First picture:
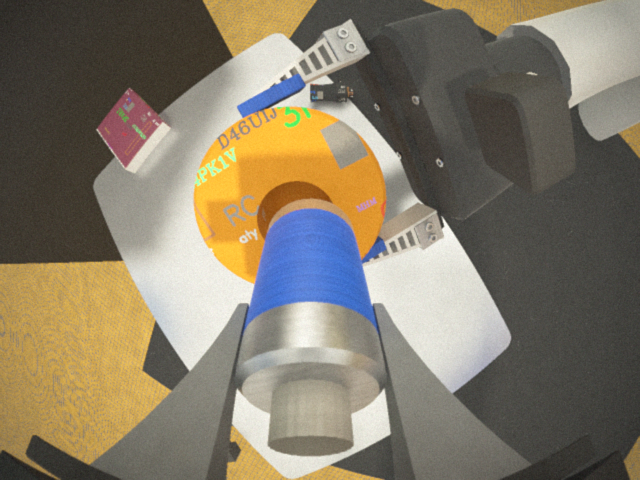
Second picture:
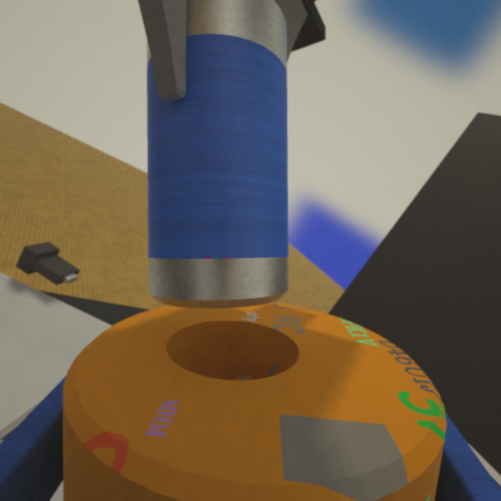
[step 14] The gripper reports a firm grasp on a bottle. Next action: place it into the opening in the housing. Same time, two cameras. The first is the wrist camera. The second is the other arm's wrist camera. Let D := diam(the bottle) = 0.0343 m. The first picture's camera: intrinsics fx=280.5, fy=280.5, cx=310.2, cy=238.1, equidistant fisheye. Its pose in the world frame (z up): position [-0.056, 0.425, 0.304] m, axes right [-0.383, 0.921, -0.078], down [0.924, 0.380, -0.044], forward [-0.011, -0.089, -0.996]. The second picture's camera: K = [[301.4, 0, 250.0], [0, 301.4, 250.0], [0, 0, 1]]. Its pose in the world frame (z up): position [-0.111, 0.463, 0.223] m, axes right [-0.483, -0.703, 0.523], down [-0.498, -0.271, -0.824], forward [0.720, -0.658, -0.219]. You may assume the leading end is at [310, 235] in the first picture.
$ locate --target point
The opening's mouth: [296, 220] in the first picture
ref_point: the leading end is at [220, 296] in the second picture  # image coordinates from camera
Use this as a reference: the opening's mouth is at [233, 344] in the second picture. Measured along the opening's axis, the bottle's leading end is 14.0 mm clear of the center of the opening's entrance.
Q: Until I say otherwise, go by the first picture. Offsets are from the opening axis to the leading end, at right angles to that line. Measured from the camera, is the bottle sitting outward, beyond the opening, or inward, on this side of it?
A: Outward

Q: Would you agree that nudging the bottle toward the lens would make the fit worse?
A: No

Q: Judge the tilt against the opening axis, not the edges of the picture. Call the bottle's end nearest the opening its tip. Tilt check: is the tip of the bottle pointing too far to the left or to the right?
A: right

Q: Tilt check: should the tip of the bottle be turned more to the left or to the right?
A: left

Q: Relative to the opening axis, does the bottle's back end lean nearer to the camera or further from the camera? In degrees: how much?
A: Further, 7°

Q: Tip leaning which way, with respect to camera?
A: Toward the camera.
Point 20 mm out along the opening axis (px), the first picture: [297, 238]
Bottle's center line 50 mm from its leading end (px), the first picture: [310, 336]
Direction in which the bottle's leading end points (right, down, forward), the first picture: [0.00, -0.53, 0.85]
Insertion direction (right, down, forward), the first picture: [-0.07, -0.42, 0.91]
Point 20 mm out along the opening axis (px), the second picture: [238, 271]
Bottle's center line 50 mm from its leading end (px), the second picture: [218, 98]
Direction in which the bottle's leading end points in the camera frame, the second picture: [0.01, 1.00, 0.00]
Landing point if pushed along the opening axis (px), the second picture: [217, 349]
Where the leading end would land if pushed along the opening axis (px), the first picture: [308, 223]

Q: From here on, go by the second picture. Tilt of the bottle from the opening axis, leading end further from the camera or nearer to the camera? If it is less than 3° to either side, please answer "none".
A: Nearer

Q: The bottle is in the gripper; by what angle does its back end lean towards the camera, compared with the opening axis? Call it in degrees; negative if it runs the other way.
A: -7
